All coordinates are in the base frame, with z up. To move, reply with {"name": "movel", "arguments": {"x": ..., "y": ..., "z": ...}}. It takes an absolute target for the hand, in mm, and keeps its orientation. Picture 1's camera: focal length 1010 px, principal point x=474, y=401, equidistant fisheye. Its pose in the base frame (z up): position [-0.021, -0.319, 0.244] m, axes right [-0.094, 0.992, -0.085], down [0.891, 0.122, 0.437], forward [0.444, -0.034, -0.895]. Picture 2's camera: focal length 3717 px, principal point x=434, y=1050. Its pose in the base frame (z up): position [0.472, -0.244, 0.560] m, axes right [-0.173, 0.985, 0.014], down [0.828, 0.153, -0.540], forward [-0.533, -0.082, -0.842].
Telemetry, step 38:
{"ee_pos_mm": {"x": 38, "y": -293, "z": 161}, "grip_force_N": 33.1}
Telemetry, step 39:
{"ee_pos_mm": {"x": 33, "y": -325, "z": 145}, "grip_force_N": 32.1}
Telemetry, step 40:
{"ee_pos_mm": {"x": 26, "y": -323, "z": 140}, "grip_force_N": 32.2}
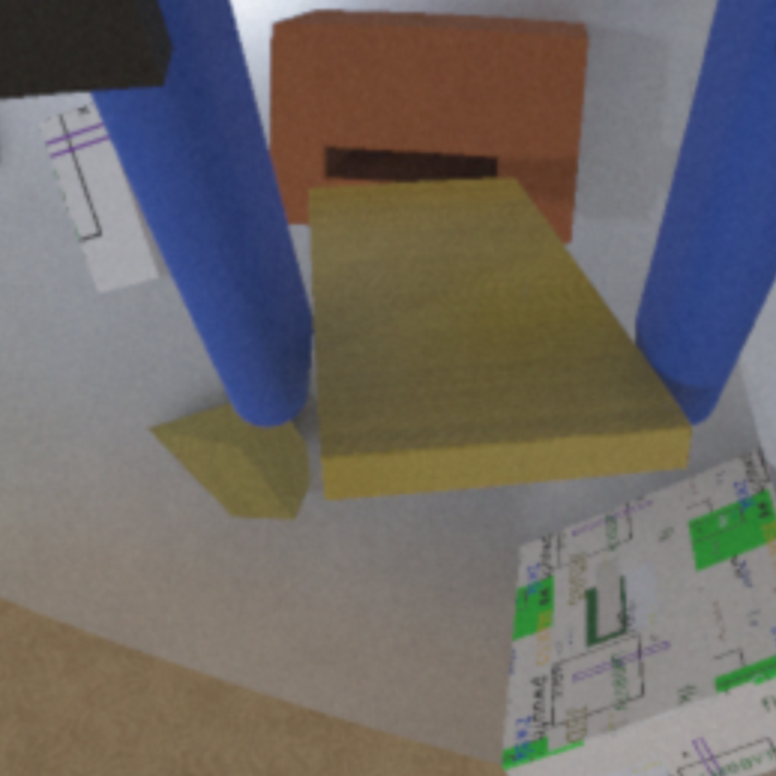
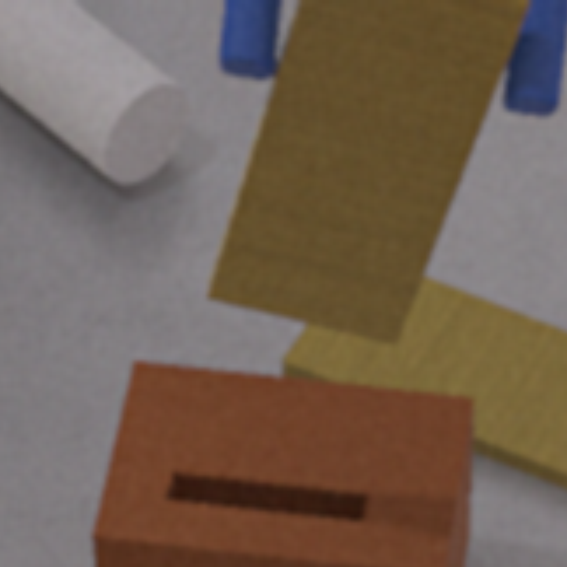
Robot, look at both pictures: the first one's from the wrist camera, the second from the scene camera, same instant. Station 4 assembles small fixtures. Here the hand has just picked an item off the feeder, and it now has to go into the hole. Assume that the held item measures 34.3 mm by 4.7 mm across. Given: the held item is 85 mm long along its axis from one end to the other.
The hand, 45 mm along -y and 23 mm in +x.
{"name": "movel", "arguments": {"x": 49, "y": -368, "z": 140}}

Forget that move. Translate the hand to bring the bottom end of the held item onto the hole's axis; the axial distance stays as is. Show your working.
Now at {"x": 26, "y": -323, "z": 140}
Move by {"x": 6, "y": -6, "z": 0}
x: 26 + 6 = 32
y: -323 - 6 = -329
z: 140 + 0 = 140
=> {"name": "movel", "arguments": {"x": 32, "y": -329, "z": 140}}
